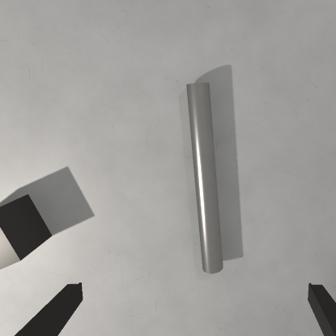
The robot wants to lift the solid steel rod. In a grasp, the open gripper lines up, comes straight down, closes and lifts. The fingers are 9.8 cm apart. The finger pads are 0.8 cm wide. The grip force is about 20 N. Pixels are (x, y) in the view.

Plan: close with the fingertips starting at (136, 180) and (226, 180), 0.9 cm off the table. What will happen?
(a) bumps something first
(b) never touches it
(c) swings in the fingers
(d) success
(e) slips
d
